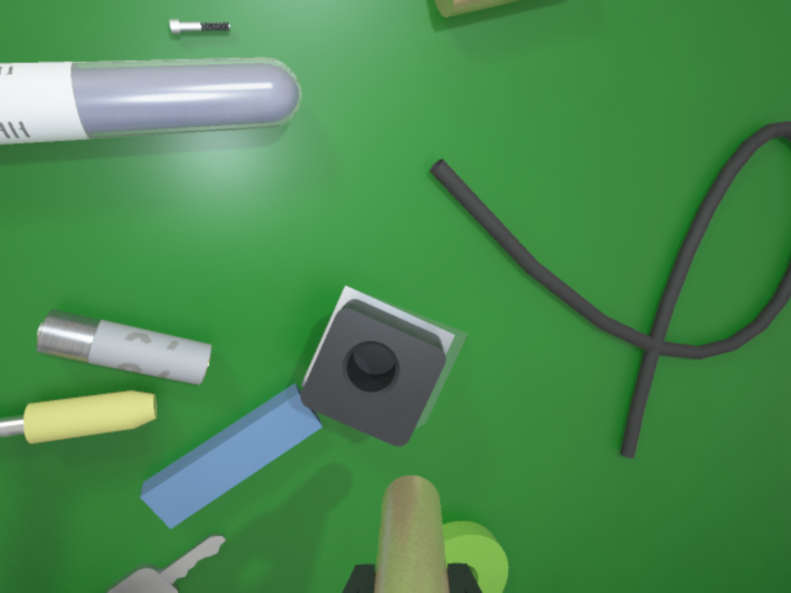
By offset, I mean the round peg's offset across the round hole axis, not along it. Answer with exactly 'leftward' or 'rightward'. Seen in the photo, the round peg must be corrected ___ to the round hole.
leftward

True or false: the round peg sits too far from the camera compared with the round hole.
True
